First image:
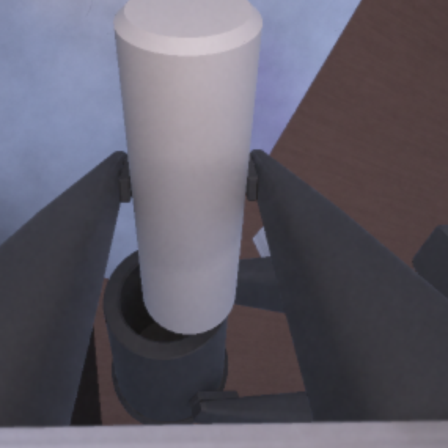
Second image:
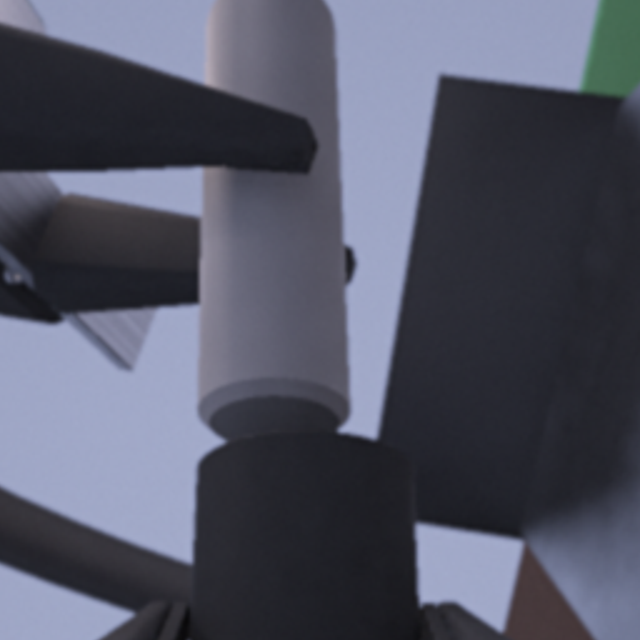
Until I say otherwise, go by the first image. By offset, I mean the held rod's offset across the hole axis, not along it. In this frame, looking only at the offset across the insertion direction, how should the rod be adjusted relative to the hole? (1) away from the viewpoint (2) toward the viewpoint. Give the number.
1
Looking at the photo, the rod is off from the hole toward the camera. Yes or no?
Yes
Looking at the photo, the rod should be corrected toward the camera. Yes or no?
No
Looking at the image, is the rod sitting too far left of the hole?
No
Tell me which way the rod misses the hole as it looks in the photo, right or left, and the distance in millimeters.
Right, 7 millimeters
